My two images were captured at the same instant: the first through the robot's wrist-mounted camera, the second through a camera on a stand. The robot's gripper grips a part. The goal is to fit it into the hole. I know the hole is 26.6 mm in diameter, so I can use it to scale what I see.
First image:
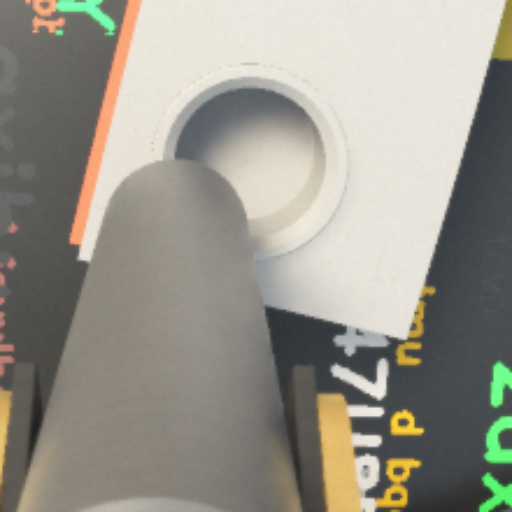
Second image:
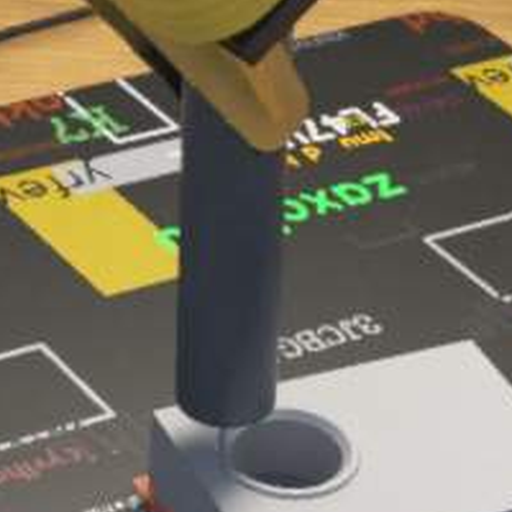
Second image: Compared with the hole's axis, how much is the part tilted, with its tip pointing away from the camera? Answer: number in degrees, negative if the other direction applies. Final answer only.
1

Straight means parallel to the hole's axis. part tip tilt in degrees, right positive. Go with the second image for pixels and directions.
2

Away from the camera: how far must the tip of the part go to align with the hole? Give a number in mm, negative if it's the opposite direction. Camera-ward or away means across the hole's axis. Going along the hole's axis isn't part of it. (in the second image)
-3.2

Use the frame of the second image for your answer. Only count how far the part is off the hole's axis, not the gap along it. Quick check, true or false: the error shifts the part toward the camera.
False

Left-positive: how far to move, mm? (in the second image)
-15.8 mm
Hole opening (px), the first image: (251,164)
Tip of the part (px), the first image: (175,230)
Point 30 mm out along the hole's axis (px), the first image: (264,195)
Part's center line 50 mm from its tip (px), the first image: (170,327)
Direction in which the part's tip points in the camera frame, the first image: [0.02, -0.30, 0.95]
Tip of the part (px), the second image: (225,396)
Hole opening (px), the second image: (287,447)
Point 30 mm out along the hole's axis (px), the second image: (298,348)
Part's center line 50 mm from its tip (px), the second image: (231,226)
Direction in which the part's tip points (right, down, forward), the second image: [0.05, 0.82, 0.57]
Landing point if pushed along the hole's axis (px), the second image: (222,432)
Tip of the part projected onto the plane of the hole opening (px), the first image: (174,217)
